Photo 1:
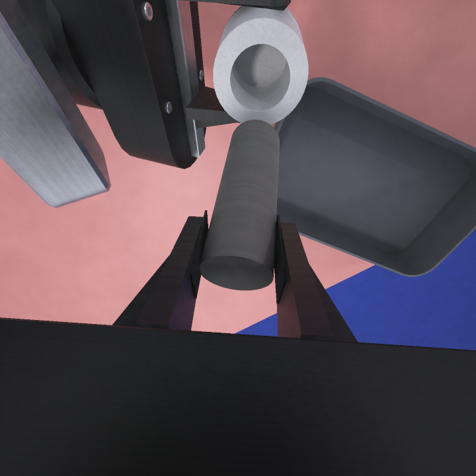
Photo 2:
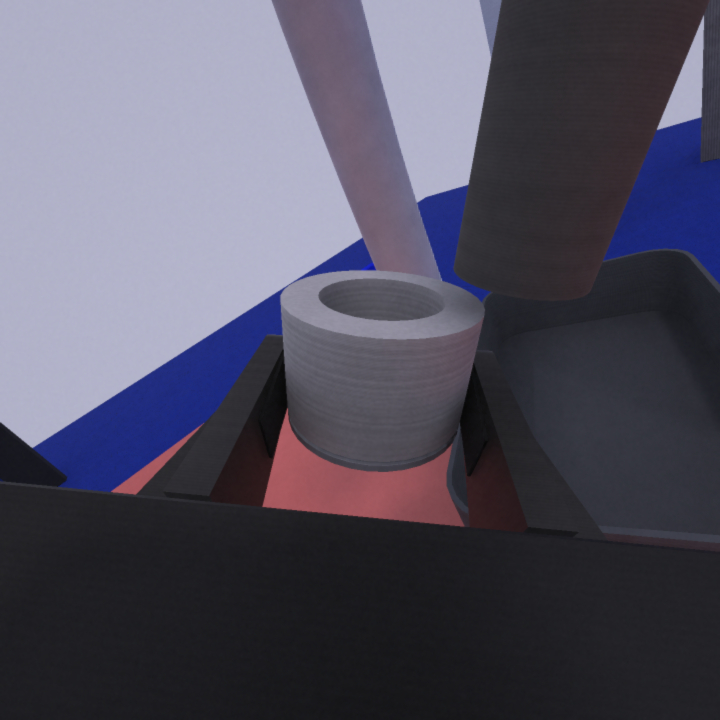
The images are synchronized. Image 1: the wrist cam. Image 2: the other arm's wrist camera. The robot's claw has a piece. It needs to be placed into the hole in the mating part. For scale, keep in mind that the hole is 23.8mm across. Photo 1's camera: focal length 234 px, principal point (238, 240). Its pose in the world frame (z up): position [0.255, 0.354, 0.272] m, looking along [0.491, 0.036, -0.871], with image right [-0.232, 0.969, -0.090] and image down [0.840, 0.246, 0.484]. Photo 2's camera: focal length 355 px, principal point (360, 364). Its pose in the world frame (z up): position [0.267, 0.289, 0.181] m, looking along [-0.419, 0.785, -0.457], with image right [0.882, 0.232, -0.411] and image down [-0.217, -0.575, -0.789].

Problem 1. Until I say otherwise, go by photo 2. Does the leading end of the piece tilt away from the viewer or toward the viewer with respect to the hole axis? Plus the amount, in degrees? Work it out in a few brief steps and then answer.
Leading end at (518, 275)
30 mm back along its center line: (582, 52)
If it were straight, that would be at (577, 56)
The difference has a component of 5.8 px toward the viewer
At about 2.87 px/mm, that's 5.8 / 2.87 = 2.0 mm
Its tail end leans asin(2.0 / 30) = 4° that way, so its leading end points away from the viewer
Final answer: 4° away
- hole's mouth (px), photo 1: (259, 81)
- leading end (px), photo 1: (255, 143)
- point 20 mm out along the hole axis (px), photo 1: (259, 106)
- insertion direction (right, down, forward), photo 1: [0.06, -0.83, 0.56]
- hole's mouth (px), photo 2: (381, 296)
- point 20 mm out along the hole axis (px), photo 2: (391, 176)
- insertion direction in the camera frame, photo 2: [-0.04, 0.87, 0.49]
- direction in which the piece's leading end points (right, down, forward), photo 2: [-0.03, 0.84, 0.55]
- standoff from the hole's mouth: 5.6 mm
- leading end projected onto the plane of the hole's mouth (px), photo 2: (510, 305)
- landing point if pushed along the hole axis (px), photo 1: (255, 136)

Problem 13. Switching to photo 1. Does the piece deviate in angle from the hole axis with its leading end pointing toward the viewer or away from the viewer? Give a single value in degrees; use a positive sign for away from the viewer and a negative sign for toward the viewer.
1

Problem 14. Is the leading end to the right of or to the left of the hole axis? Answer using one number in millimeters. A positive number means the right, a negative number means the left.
-1.3

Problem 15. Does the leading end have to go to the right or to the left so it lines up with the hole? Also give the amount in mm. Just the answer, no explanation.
1.3 mm right
